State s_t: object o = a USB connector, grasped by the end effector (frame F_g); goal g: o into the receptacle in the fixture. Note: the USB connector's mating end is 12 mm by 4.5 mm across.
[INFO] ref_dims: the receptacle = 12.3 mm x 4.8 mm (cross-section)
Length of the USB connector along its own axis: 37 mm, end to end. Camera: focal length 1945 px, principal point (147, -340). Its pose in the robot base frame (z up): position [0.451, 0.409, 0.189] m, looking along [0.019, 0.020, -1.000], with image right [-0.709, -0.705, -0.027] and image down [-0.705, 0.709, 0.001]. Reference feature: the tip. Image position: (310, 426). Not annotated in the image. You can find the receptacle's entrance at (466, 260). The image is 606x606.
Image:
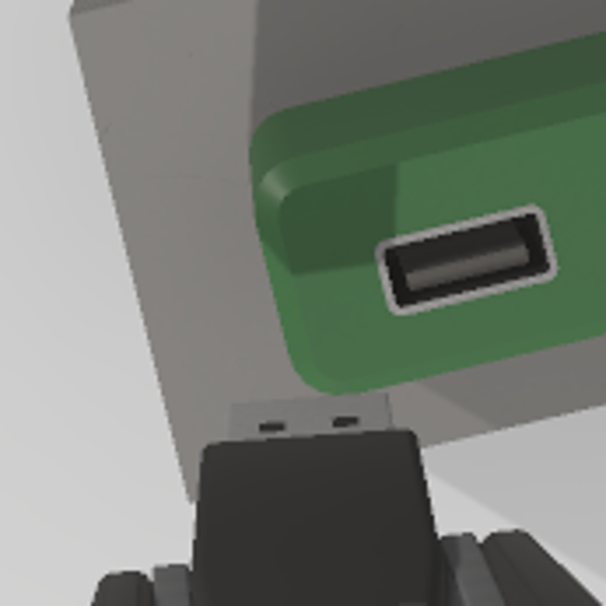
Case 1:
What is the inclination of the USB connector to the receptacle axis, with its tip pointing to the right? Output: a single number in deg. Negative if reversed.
2
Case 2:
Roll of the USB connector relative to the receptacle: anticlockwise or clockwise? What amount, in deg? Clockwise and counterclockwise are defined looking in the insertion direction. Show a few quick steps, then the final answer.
Across its tip, its midline runs from (229, 432) to (390, 420)
Matched to the receptacle, that would run from (231, 444) to (388, 408)
So it's rolled about 8° clockwise
So: 8° clockwise
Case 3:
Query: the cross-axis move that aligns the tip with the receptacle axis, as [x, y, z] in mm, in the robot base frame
[-1.6, -16.2, 0.0]
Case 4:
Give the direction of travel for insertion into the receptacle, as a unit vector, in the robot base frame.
[0.00, 0.00, -1.00]
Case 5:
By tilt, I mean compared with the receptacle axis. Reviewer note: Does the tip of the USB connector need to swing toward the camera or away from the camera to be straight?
The tip needs to swing 2° toward the camera.
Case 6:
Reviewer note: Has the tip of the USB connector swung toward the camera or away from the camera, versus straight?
The tip has swung 2° away from the camera.
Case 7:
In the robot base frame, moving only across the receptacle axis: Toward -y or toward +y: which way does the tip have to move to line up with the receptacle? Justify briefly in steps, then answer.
Move to the right ≈ 14.8 mm, along [-0.49, -0.87, 0.00]
Move away from the viewer ≈ -6.7 mm, along [-0.87, 0.49, 0.00]
y: 14.8 × -0.87 + -6.7 × 0.49 = -16.2 mm
So: -y
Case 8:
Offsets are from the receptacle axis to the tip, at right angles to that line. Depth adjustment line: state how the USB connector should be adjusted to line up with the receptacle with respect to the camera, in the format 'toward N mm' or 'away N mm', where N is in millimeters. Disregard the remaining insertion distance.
toward 6.7 mm
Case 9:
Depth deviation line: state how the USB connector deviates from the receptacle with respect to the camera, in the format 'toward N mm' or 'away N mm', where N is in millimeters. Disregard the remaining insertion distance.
away 6.7 mm
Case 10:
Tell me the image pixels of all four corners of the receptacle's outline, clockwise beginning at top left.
(381, 248), (536, 211), (551, 271), (396, 308)
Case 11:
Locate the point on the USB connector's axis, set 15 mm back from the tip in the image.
(314, 510)
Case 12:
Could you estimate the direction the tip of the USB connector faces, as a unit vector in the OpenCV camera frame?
[0.06, 0.02, 1.00]
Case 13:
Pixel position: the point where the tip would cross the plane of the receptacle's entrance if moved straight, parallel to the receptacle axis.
(305, 392)
